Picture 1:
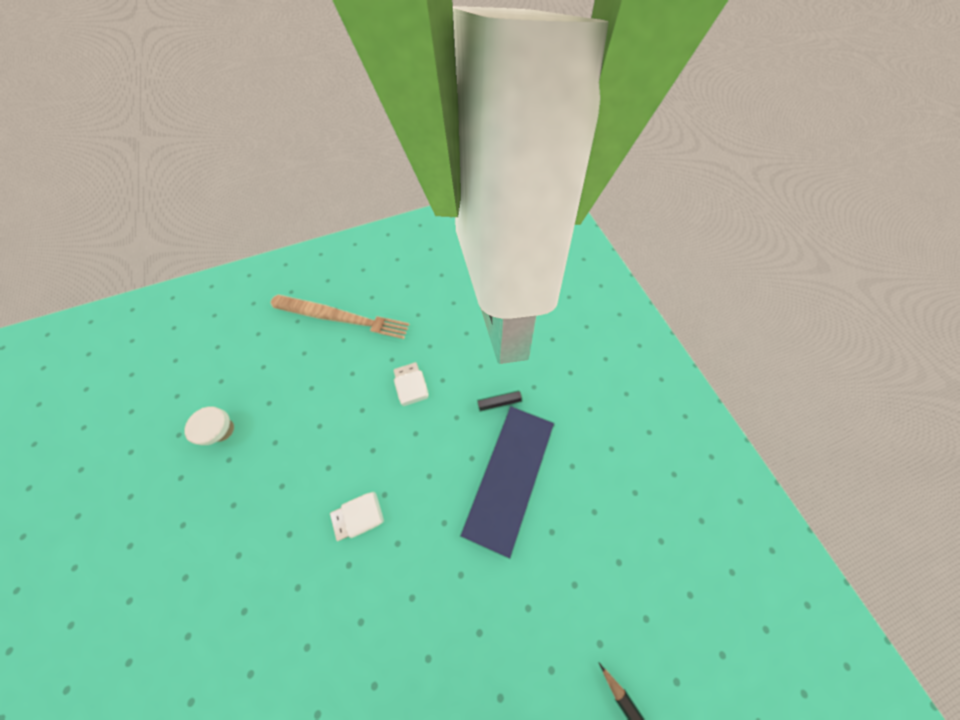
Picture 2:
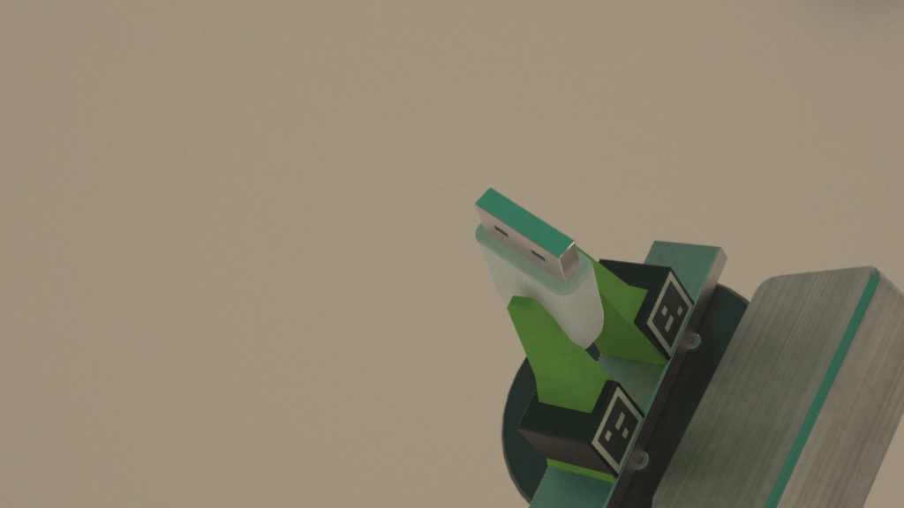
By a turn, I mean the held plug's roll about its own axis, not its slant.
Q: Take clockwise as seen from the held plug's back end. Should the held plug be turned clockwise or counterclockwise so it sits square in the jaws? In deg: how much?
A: clockwise, 16°

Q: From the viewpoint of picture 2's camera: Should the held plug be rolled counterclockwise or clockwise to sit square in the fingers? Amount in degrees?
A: counterclockwise, 16°

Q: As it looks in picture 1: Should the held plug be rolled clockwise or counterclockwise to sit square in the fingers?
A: clockwise

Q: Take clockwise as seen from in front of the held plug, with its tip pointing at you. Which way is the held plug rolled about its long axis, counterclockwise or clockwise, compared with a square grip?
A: clockwise
